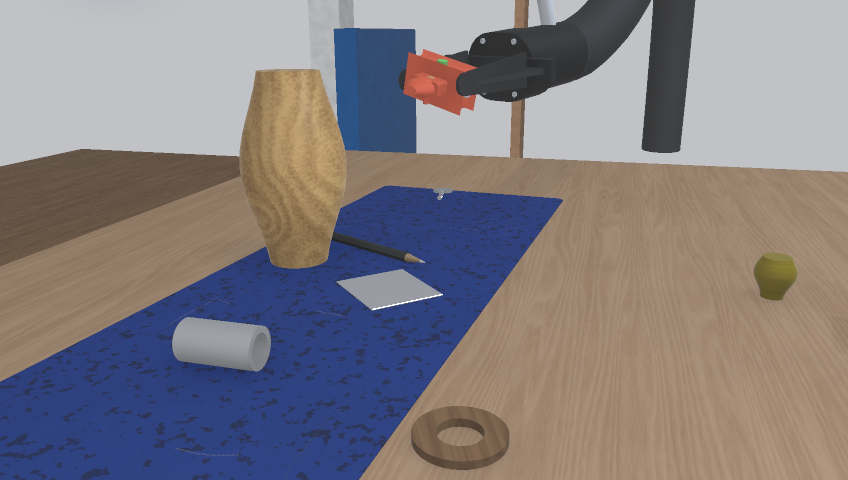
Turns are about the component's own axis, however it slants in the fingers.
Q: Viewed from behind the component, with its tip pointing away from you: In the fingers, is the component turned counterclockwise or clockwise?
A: counterclockwise
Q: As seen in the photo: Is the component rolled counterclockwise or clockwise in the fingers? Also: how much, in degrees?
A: clockwise, 15 degrees
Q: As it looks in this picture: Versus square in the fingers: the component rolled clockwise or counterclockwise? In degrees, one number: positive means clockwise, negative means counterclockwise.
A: 15
